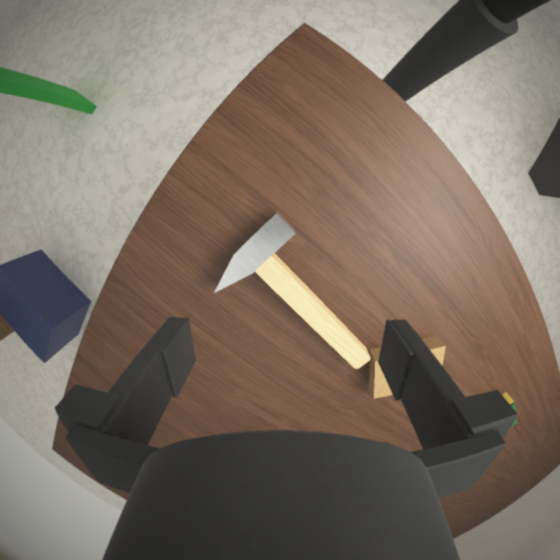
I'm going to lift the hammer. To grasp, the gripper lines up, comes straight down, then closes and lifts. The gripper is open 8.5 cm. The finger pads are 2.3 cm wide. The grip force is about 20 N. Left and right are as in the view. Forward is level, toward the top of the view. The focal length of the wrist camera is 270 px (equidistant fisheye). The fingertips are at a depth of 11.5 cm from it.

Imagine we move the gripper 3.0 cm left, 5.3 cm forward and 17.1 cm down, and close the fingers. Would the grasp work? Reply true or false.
false

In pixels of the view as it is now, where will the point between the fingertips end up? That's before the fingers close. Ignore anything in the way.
[257, 201]

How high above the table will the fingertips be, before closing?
1.5 cm

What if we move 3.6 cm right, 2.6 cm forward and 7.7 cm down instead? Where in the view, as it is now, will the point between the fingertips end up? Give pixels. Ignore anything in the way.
[341, 248]

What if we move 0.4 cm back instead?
[287, 351]

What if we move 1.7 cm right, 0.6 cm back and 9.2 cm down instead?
[310, 284]

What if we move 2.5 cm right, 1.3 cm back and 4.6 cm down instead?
[329, 321]
